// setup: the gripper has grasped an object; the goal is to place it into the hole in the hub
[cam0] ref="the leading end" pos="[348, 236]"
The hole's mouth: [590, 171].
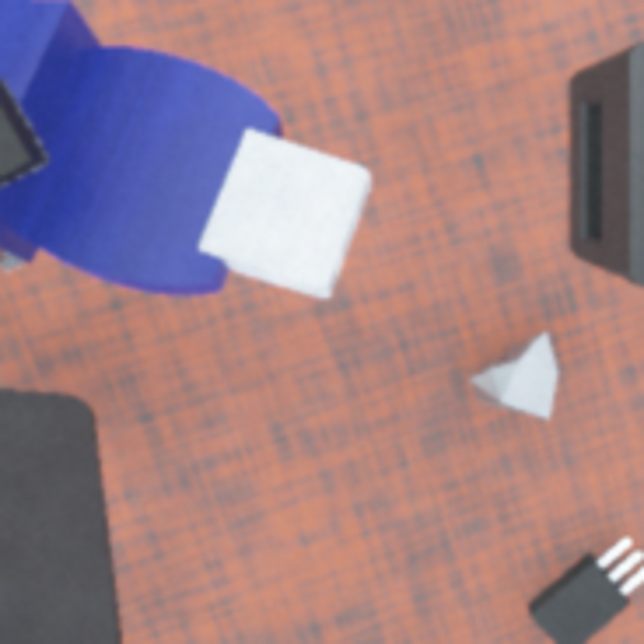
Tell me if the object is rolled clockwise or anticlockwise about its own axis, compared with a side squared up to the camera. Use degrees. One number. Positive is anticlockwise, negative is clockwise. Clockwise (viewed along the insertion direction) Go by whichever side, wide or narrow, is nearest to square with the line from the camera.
9
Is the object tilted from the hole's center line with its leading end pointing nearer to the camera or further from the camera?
nearer
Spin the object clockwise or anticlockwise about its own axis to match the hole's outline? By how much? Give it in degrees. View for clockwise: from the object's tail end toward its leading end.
clockwise, 13 degrees
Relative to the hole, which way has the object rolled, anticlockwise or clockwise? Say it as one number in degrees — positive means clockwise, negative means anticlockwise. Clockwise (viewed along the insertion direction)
-13
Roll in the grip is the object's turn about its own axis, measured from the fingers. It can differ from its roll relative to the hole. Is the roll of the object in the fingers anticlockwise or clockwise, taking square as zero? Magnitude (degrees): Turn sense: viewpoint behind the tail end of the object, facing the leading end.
anticlockwise, 13 degrees
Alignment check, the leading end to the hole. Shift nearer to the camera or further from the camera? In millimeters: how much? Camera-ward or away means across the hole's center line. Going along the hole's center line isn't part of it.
Can't tell exactly from this view: probably between 9.0 mm nearer and 3.0 mm further. I'd look again from closer, or from another side.
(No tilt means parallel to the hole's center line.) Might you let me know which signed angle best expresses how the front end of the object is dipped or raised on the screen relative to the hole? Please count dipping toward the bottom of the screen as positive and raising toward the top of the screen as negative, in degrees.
+19°
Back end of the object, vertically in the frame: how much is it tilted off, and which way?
19°, up
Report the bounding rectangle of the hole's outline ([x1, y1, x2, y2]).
[581, 100, 600, 243]
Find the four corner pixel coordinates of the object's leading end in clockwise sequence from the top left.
[368, 173], [368, 191], [329, 296], [326, 286]
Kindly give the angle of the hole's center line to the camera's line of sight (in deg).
79 degrees
